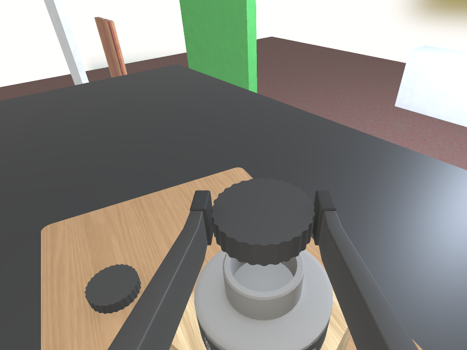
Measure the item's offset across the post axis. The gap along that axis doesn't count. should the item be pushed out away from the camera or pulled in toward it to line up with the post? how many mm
pulled in toward the camera, 4.5 mm

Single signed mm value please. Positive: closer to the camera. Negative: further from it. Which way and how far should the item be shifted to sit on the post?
4.5

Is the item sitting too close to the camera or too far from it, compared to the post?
Too far
